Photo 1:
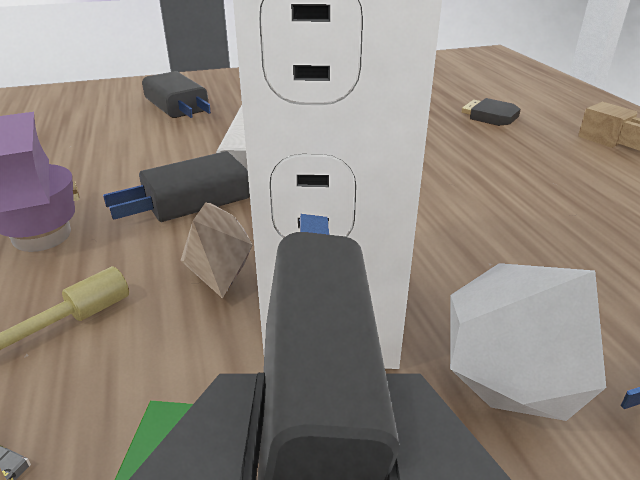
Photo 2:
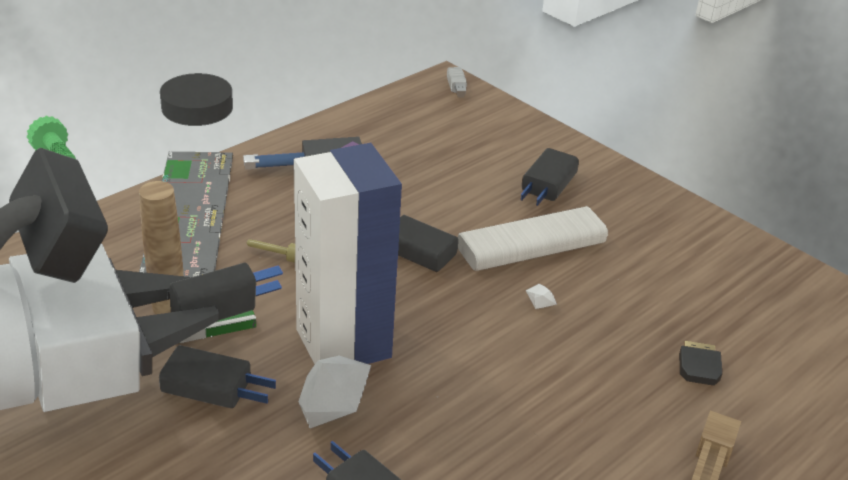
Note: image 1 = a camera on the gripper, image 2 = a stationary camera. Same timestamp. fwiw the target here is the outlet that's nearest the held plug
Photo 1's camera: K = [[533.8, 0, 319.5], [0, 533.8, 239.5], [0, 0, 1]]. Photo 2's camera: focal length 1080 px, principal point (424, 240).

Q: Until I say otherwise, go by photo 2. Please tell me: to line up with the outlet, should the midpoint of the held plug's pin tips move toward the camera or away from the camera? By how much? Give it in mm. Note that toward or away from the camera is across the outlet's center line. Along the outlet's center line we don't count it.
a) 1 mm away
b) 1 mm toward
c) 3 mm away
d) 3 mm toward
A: b
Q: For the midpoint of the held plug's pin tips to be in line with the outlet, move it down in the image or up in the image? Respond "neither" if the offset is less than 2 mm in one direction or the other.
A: neither
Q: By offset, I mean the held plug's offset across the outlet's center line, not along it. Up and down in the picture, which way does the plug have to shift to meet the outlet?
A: Up
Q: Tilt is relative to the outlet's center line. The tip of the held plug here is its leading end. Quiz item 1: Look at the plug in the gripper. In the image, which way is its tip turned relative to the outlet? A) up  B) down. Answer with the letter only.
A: A
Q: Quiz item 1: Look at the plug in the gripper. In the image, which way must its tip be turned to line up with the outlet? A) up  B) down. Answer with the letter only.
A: B
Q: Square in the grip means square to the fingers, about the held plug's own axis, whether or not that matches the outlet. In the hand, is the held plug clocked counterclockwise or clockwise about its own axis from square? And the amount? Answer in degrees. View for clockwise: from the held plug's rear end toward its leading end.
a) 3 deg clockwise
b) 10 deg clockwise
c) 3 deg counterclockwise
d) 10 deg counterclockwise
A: b
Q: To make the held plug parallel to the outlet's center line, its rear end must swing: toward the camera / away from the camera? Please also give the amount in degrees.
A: Away, 4 deg
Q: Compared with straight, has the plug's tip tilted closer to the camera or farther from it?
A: Farther from the camera.
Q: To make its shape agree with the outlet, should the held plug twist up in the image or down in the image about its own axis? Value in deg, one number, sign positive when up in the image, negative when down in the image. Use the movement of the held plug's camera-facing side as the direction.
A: 10
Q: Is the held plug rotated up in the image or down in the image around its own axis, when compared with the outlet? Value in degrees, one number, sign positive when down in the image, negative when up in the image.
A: 10
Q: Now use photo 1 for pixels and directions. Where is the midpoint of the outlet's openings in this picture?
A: (312, 202)
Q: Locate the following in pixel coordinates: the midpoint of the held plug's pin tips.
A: (309, 239)
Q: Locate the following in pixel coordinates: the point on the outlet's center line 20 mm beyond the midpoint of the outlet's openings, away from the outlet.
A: (307, 246)
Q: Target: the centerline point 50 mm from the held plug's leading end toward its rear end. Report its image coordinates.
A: (318, 412)
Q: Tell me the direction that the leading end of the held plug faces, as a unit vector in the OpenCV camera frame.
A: [-0.05, -0.56, 0.83]
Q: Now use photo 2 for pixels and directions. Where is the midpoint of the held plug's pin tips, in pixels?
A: (280, 277)
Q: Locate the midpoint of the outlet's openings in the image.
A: (304, 269)
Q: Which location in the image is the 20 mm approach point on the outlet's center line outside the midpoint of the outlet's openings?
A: (272, 276)
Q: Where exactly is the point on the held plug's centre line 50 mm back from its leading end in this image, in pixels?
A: (199, 300)
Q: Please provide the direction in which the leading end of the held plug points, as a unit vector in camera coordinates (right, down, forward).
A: [0.87, -0.26, 0.43]
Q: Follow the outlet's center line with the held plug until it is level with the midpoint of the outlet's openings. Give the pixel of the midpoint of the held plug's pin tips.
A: (304, 271)
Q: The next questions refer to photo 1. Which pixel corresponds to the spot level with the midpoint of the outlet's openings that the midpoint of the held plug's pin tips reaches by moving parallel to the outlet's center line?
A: (312, 207)
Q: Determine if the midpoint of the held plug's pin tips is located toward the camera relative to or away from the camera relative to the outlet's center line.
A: Away
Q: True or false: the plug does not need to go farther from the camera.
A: True
